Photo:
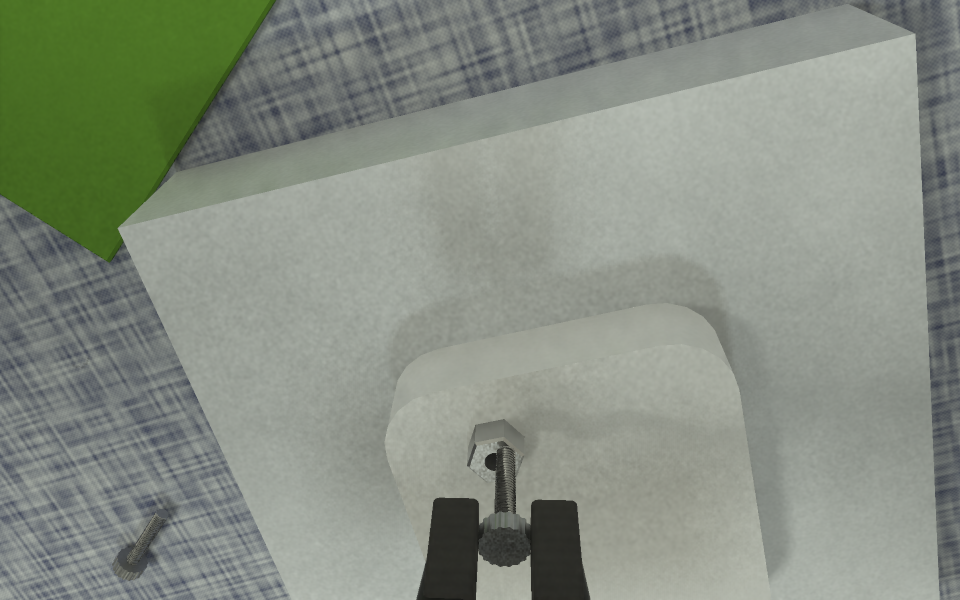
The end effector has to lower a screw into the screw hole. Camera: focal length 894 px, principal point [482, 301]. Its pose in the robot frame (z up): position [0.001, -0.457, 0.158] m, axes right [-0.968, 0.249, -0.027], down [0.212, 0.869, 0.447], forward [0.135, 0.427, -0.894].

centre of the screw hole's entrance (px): [495, 462]
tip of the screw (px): [505, 453]
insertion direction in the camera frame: [0.03, -0.45, 0.89]
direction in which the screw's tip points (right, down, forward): [0.03, -0.49, 0.87]
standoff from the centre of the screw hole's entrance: 2 mm
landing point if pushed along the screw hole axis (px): [505, 446]

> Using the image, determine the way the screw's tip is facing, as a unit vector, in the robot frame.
[-0.02, -0.05, -1.00]

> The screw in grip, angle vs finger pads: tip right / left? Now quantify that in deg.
0°

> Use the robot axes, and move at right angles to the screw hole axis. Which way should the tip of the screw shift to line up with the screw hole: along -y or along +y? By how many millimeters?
+y, 2 mm

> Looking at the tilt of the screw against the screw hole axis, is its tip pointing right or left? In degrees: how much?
0°

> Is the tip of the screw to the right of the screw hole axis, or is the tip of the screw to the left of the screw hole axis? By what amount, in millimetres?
right, 2 mm

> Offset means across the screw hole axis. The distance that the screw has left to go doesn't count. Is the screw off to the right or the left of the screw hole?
It's off to the right.

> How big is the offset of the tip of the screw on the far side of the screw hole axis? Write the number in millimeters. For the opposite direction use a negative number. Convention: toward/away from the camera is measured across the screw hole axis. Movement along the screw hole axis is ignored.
-3

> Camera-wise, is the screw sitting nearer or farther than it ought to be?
nearer

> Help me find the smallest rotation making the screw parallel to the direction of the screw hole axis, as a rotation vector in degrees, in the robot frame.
[3, -1, 0]

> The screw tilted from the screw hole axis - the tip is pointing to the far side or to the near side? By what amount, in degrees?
near side, 3°

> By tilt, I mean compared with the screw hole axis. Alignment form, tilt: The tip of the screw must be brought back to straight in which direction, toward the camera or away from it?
The tip must be brought back 3° away from the camera.
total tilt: 3°
